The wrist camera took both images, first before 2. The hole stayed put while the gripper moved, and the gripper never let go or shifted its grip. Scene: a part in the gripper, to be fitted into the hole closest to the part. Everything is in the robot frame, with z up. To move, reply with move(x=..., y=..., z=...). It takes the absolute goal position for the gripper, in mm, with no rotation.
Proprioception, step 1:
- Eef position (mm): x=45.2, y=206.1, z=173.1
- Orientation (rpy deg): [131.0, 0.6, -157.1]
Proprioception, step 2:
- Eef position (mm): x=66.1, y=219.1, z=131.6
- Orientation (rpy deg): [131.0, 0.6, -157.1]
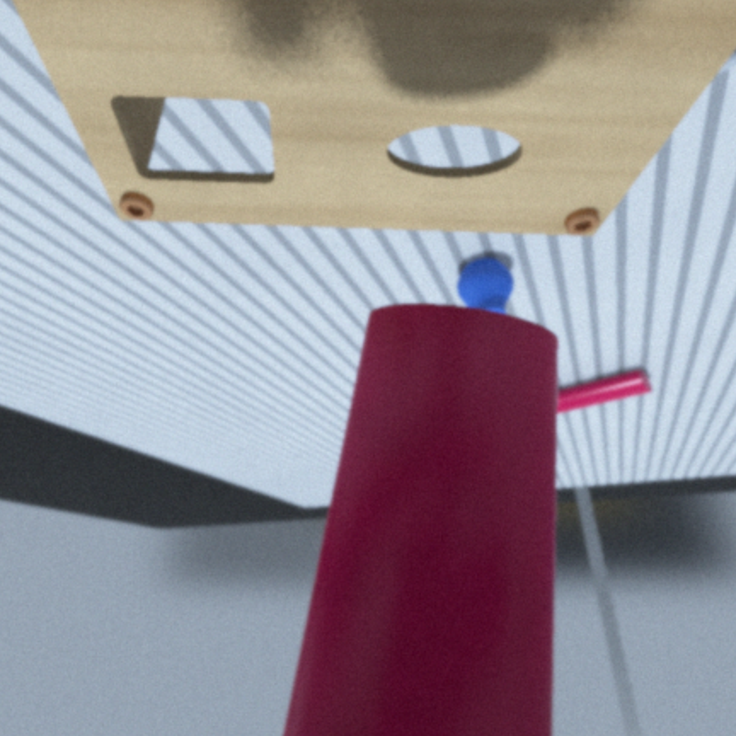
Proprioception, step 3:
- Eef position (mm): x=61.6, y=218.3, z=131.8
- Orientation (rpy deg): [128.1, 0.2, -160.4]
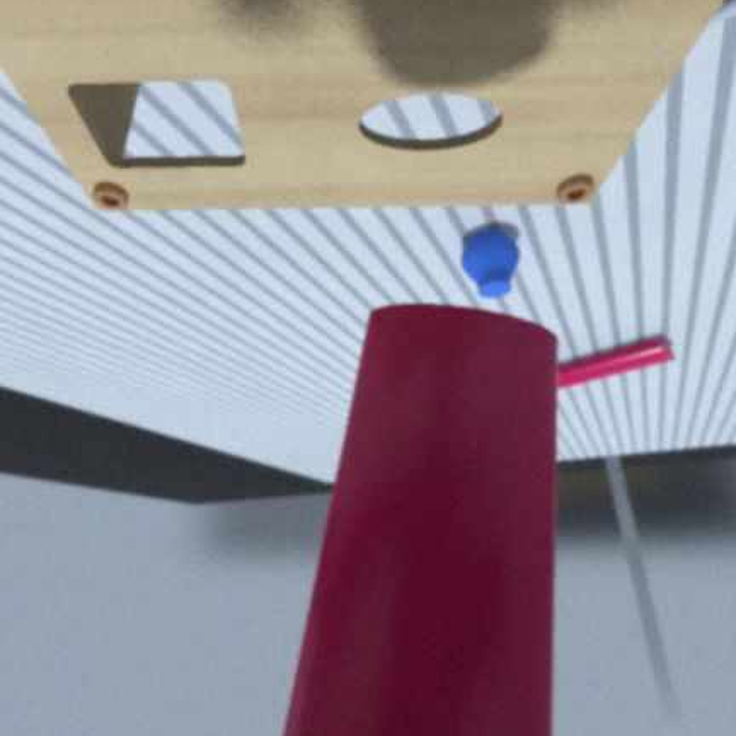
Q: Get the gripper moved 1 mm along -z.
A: move(x=61.6, y=218.3, z=130.8)
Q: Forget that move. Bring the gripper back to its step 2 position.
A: move(x=66.1, y=219.1, z=131.6)
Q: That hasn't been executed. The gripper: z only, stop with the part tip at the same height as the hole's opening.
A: move(x=61.6, y=218.3, z=89.8)
